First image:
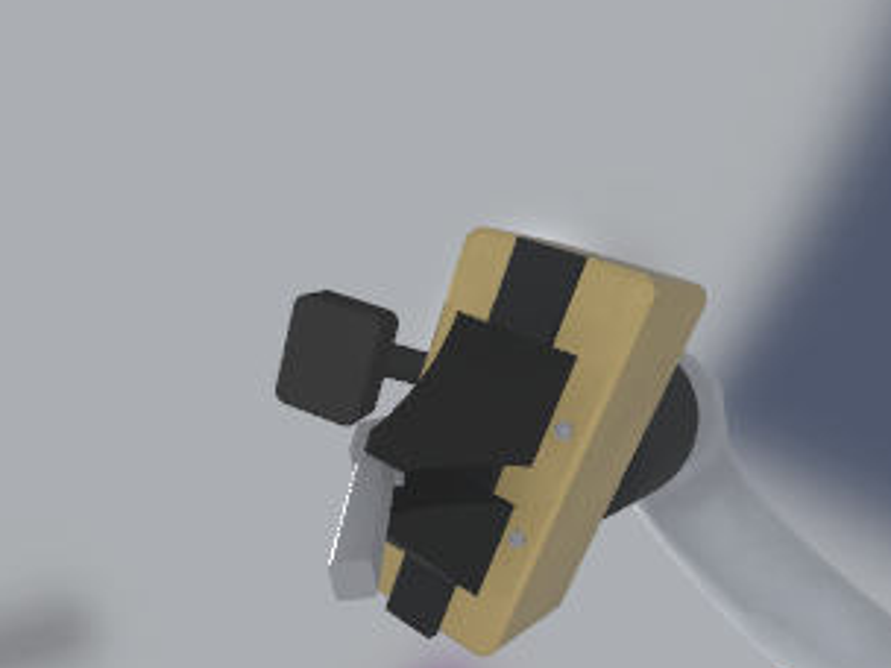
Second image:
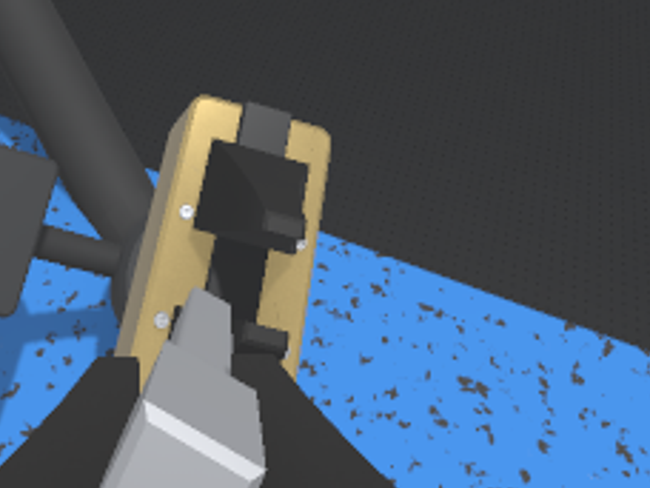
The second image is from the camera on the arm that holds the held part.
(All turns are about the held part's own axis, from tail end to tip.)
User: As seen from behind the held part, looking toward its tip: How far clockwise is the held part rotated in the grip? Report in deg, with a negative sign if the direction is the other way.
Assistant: 27
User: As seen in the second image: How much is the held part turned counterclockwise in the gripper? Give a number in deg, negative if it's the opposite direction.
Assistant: -27
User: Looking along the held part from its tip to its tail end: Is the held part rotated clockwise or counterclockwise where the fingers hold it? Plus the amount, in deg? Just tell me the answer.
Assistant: 27 deg counterclockwise
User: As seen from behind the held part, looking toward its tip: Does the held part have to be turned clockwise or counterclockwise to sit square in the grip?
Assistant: counterclockwise
